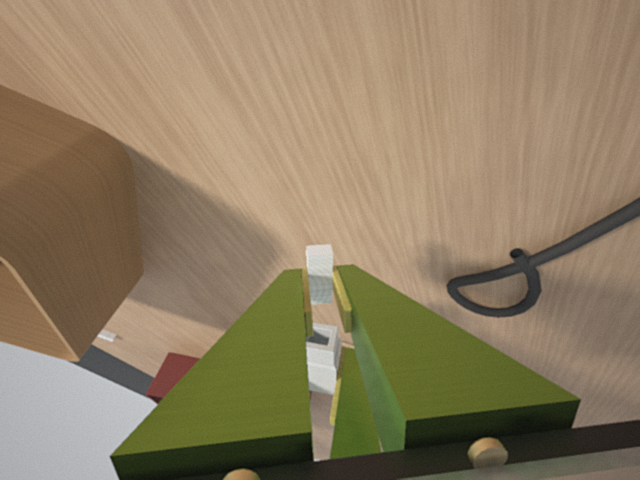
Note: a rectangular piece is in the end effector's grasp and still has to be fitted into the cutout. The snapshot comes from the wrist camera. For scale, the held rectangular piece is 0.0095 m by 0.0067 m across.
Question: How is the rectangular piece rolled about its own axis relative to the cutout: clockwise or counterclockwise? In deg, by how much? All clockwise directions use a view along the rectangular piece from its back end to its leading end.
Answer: counterclockwise, 18°
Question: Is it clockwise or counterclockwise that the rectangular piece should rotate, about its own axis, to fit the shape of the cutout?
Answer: clockwise
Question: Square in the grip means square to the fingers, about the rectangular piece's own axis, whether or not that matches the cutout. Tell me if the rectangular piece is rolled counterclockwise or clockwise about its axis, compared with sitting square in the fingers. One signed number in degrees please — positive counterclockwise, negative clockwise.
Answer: 0
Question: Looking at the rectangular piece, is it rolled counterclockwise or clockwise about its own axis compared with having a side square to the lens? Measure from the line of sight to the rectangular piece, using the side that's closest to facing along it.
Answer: counterclockwise
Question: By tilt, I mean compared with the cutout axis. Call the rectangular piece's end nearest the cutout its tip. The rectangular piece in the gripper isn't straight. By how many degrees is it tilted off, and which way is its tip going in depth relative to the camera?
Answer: 4°, tip toward the camera
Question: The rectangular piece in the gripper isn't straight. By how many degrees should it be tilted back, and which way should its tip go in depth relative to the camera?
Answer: 4°, tip away from the camera
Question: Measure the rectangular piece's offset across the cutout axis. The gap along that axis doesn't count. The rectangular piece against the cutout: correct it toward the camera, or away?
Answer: toward the camera
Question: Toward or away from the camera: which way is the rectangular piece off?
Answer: Away from the camera
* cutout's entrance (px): [317, 335]
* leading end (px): [320, 298]
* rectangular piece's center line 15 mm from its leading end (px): [319, 270]
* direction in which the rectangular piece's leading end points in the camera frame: [0.01, 0.84, 0.54]
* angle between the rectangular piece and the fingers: 76°
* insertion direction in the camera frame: [0.02, 0.80, 0.60]
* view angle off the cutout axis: 34°
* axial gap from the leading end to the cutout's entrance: 17.3 mm
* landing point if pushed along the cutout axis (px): [320, 323]
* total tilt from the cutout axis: 4°
